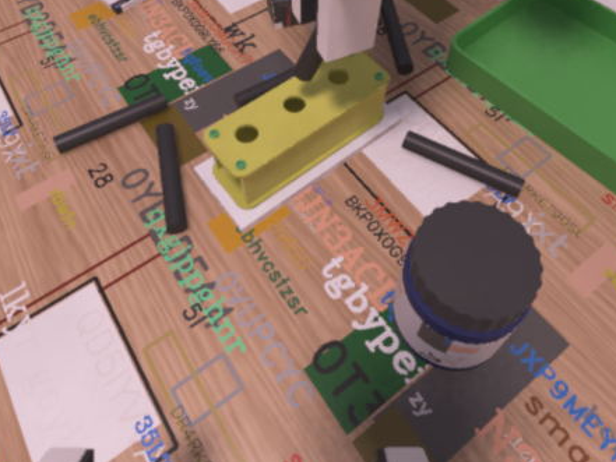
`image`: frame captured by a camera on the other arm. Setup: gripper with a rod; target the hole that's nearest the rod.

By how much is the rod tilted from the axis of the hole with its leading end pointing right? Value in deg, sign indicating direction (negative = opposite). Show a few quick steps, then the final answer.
Leading end at (303, 73)
10 mm back along its center line: (311, 59)
If it were straight, that would be at (302, 57)
The difference has a component of 8.1 px right
At about 2.29 px/mm, that's 8.1 / 2.29 = 3.5 mm
Its rear end leans asin(3.5 / 10) = 20° that way, so its leading end points left
Answer: -20
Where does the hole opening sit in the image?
(294, 103)
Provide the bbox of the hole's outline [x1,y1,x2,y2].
[283, 94, 305, 111]
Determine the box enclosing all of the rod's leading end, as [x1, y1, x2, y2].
[292, 64, 313, 81]
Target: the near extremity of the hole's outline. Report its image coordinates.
(294, 111)
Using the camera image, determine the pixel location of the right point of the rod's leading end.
(313, 75)
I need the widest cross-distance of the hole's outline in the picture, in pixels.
22
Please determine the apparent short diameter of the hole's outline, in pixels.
17
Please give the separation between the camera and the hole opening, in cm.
26.3 cm
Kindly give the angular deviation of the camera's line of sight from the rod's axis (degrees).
45
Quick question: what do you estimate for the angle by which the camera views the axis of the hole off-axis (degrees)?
40
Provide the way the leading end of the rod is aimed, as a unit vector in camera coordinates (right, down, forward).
[-0.33, 0.58, 0.75]
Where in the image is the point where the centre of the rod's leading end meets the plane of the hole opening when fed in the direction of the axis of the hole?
(303, 100)
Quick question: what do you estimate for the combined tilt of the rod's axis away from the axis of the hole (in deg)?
21
